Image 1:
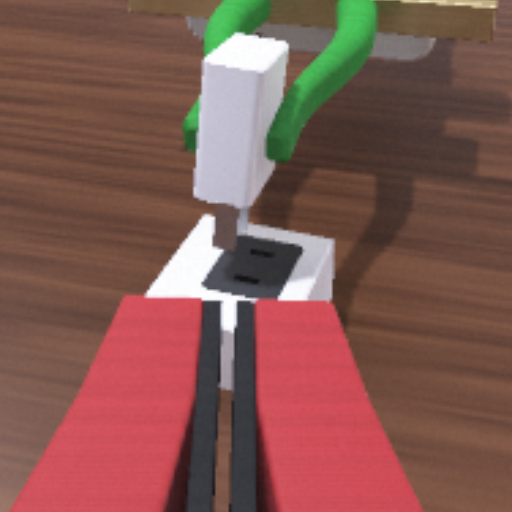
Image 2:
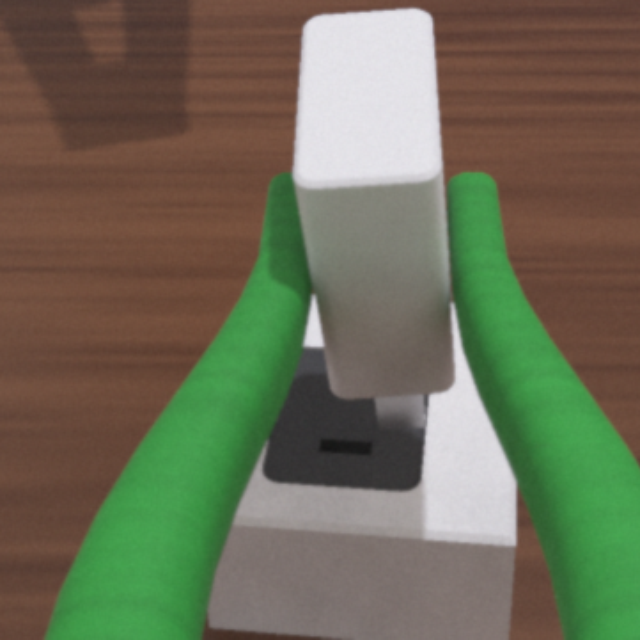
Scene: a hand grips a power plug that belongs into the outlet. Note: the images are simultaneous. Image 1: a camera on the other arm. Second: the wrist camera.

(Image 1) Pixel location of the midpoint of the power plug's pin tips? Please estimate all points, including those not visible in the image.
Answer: (230, 239)
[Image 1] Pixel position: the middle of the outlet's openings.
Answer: (253, 266)
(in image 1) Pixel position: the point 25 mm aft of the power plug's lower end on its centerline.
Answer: (238, 156)
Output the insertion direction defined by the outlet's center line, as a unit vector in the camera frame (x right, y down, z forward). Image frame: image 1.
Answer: [-0.01, 0.83, 0.56]
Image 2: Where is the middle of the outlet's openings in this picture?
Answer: (351, 414)
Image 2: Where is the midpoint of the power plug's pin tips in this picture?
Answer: (401, 387)
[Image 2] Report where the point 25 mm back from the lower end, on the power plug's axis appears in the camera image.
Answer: (387, 265)
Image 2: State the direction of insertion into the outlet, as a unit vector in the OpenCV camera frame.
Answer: [0.01, 0.85, 0.52]
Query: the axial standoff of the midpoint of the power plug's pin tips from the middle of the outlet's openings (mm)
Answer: 7
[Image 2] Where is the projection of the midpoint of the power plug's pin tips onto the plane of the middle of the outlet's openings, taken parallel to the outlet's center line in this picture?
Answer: (401, 423)
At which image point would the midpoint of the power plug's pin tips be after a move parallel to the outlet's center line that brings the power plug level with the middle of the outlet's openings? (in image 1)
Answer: (230, 258)
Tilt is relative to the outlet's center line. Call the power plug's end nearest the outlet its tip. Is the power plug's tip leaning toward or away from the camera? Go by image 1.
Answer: It's leaning toward the camera.
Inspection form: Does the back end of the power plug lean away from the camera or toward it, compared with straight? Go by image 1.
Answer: The back end leans 8° away from the camera.
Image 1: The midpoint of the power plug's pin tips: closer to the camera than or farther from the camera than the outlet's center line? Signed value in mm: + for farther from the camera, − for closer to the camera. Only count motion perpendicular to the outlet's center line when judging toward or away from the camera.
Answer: 4
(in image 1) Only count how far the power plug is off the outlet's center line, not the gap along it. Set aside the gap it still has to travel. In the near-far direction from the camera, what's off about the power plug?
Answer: It's too far from the camera.
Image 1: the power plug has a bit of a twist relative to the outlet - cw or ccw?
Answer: ccw
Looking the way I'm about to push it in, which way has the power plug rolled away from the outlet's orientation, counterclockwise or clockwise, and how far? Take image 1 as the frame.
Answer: Counterclockwise, 6°.
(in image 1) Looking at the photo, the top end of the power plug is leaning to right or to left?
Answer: right
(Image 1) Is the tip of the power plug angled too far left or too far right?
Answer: Too far left
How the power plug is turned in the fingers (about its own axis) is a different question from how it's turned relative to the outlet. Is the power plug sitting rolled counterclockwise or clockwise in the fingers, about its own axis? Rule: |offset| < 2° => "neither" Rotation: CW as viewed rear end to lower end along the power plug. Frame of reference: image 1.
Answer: neither
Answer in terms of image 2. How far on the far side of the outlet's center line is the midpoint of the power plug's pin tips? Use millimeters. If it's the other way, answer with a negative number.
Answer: -2
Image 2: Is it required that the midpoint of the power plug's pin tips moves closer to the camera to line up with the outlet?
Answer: No
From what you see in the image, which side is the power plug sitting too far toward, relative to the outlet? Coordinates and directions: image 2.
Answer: The right
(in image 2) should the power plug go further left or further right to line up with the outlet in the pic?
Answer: further left
